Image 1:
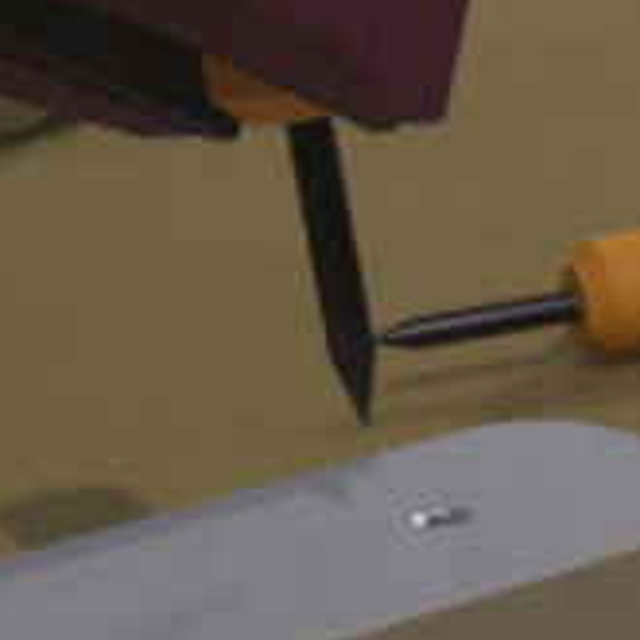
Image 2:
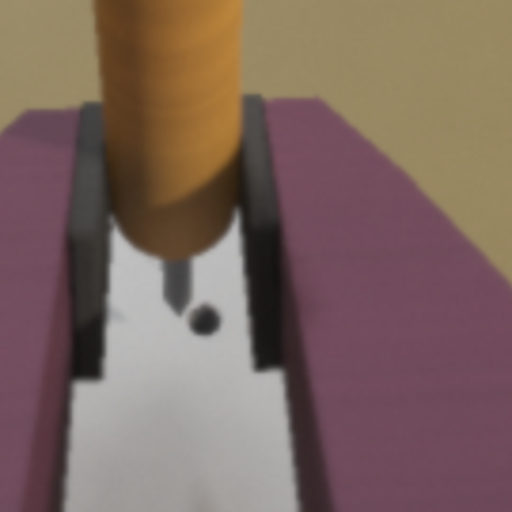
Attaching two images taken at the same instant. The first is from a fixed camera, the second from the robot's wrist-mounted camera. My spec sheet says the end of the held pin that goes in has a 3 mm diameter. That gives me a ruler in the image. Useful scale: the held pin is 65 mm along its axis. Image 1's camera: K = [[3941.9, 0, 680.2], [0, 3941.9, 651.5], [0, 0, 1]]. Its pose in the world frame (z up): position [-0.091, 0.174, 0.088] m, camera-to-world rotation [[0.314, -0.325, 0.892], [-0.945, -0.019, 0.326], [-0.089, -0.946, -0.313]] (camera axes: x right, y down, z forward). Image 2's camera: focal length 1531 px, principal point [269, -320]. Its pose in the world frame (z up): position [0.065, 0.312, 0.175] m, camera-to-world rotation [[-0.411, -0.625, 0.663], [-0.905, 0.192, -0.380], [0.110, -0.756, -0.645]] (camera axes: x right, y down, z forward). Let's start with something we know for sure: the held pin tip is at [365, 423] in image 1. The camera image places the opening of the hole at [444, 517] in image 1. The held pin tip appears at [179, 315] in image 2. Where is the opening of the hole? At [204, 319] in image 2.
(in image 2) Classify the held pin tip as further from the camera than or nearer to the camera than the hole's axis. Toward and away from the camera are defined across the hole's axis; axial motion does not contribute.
nearer
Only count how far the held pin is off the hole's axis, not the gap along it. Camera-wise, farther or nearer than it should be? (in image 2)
Nearer
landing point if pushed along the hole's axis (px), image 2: [174, 346]
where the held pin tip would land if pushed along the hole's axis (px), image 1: [377, 524]
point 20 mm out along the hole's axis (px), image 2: [221, 219]
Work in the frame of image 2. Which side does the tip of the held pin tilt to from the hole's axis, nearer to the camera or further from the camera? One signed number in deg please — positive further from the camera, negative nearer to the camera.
1.3
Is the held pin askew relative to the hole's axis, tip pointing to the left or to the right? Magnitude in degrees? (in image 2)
right, 5.0 degrees
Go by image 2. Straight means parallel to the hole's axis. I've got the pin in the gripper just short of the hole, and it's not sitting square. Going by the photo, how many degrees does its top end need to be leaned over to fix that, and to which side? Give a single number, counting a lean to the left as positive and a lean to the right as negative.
-5.0°
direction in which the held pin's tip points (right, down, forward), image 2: [-0.02, 0.75, 0.66]
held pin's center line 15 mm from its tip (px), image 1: [321, 190]
